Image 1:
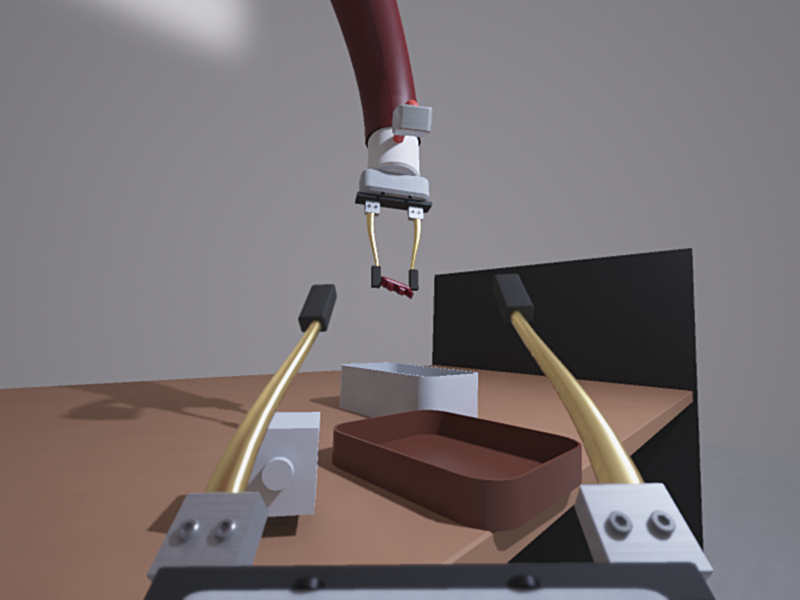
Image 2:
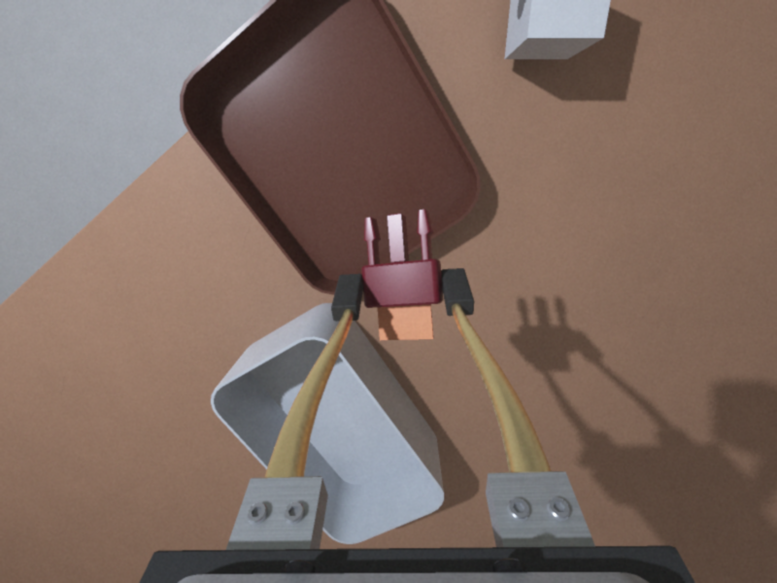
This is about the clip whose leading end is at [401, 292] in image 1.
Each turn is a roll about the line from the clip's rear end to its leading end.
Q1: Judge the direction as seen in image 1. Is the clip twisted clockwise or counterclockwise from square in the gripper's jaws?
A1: Clockwise

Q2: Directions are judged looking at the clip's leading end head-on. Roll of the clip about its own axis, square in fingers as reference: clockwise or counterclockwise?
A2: Clockwise

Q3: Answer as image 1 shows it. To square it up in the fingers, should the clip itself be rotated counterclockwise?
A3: Yes

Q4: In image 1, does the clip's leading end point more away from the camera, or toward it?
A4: Toward
